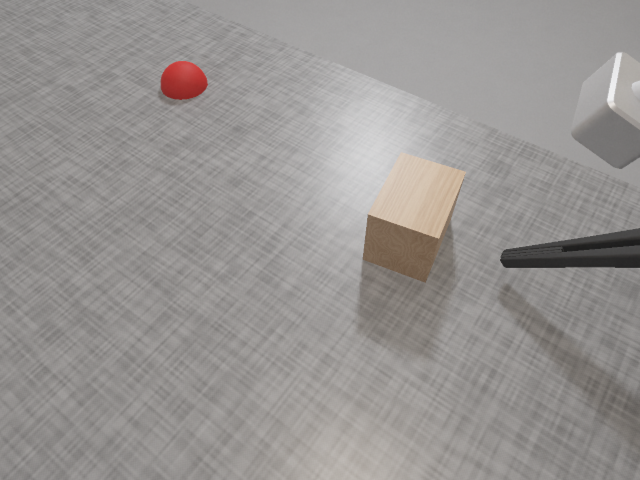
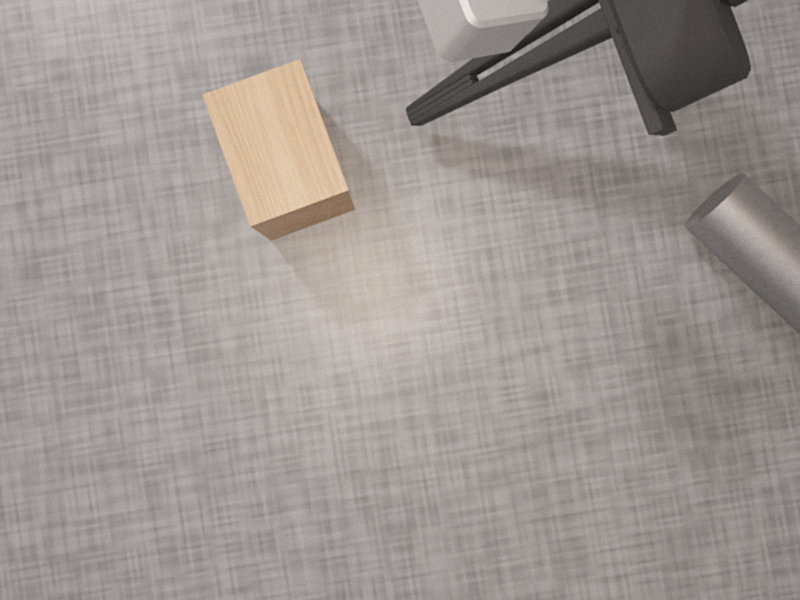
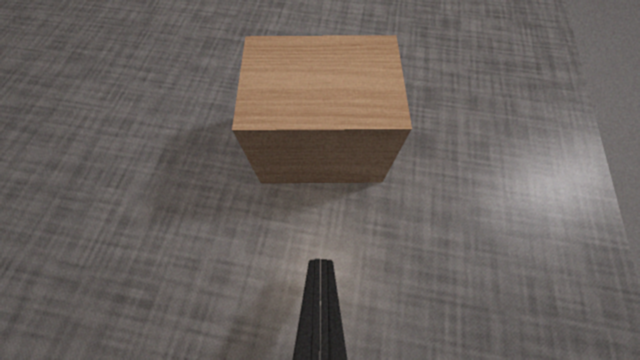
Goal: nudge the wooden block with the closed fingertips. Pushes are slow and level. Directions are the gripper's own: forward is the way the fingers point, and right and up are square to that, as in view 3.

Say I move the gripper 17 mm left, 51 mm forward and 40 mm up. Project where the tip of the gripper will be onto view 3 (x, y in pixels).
[287, 132]

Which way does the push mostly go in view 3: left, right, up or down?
up

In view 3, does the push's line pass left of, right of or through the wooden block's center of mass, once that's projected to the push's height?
Left of it

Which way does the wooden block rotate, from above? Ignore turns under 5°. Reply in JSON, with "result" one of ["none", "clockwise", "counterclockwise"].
{"result": "clockwise"}
